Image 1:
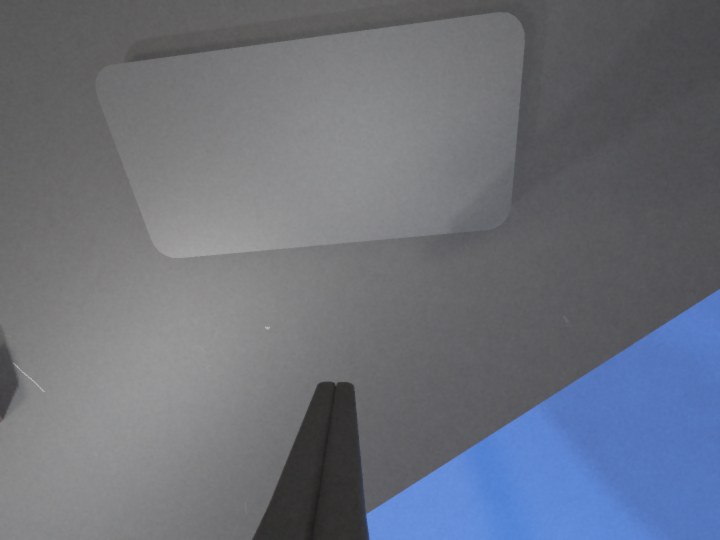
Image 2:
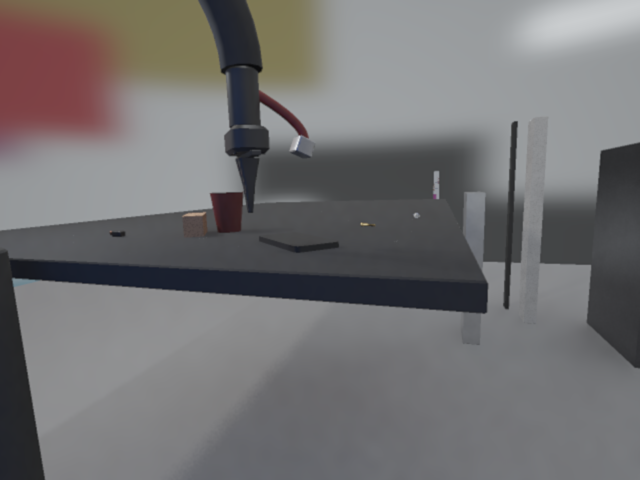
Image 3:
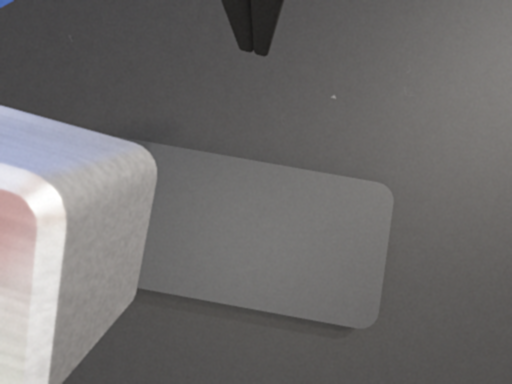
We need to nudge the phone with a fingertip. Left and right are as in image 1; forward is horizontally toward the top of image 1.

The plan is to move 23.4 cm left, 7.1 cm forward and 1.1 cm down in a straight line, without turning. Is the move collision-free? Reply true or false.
true
